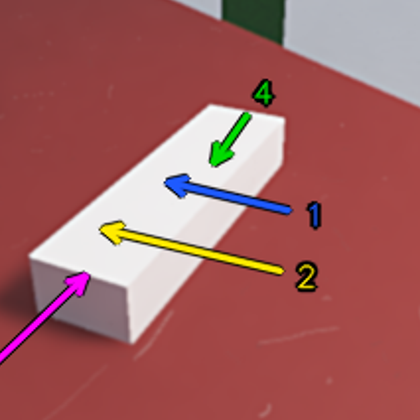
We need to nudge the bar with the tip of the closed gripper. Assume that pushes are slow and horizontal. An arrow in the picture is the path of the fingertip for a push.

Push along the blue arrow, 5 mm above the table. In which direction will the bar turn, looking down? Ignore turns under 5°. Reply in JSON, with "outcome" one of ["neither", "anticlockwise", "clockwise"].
{"outcome": "anticlockwise"}
